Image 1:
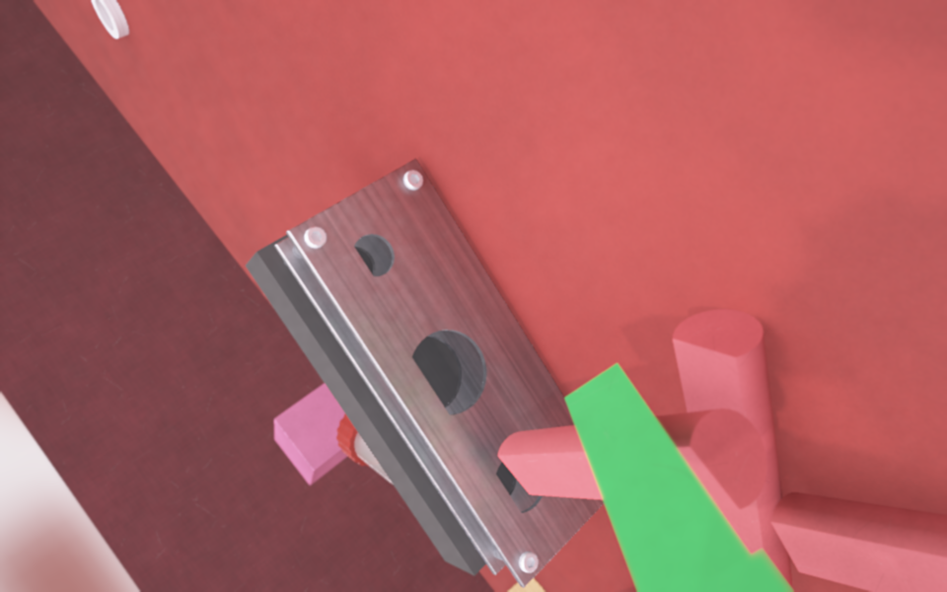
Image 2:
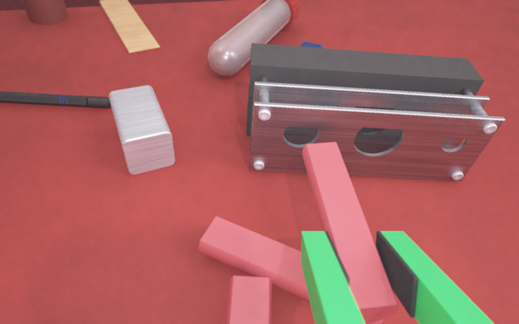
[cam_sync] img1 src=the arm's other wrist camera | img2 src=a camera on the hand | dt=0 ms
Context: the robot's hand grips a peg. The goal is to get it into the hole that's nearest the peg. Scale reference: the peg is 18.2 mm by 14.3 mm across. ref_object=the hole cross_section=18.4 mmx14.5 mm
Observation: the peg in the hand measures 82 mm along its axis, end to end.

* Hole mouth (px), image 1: (520, 482)
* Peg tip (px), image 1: (525, 462)
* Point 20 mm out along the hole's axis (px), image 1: (556, 489)
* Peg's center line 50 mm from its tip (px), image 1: (625, 460)
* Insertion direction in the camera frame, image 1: [-0.45, 0.14, 0.88]
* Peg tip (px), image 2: (319, 150)
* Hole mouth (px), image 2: (300, 134)
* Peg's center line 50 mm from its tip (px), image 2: (347, 234)
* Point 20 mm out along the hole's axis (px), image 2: (304, 161)
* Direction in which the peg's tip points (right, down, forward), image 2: [-0.11, -0.71, 0.69]
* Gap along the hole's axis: 11.5 mm
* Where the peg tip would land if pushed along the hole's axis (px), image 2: (317, 135)
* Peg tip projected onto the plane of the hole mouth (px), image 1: (505, 459)

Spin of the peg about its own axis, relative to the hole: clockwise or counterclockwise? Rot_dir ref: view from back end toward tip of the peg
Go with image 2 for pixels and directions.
Counterclockwise

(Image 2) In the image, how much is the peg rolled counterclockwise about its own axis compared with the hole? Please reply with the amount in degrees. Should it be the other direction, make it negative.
+4

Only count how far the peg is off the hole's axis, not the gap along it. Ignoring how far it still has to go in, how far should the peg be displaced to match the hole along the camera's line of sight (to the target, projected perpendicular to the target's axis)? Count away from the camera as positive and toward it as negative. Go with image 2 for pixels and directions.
-2.4 mm

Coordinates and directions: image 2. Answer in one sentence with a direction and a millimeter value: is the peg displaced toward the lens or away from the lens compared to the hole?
It is displaced 2.4 mm away from the lens.

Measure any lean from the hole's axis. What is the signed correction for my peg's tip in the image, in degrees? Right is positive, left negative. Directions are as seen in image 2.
6°

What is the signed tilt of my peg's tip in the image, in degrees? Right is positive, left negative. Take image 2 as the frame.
-6°

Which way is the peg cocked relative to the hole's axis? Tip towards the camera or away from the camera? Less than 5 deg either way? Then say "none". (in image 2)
none

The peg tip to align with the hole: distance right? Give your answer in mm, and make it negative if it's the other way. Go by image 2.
-8.4

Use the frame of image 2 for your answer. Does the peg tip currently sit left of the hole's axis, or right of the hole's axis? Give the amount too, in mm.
Right, 8.4 mm

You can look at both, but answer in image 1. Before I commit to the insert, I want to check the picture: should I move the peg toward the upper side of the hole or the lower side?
Move it toward the lower side in the picture.
